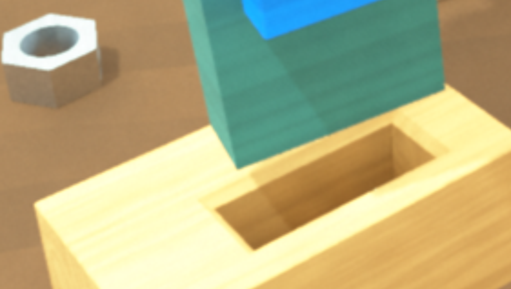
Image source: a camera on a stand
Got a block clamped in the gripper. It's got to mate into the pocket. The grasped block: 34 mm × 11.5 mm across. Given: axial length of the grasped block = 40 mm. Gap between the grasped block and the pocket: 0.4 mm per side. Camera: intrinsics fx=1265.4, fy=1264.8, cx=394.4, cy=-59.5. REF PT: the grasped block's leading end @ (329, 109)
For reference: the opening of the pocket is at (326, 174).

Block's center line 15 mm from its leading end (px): (316, 29)
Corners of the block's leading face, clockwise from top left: (211, 128), (411, 53), (445, 91), (237, 172)
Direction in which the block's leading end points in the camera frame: [0.10, 0.85, 0.52]
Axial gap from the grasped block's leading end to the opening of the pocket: 14 mm
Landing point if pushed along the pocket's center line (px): (334, 181)
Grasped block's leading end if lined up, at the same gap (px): (321, 103)
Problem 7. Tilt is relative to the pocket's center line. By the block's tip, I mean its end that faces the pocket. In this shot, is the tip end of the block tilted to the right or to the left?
It's tilted to the right.
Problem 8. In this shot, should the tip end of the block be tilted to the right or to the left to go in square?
It should be tilted to the left.
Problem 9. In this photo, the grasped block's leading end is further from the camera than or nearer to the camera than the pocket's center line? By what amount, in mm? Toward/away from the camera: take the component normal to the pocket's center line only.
Nearer, 2 mm
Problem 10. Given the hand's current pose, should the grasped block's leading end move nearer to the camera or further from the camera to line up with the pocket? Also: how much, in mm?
Further, 2 mm
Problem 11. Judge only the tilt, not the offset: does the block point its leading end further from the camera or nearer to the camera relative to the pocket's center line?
Further
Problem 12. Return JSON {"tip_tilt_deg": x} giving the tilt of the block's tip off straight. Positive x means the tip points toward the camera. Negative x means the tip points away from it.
{"tip_tilt_deg": -2}
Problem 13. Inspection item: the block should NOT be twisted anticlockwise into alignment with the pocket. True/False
False
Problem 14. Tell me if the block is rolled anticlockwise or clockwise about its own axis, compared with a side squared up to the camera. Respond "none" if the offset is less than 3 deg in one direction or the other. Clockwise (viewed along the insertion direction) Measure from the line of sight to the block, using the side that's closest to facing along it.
Anticlockwise
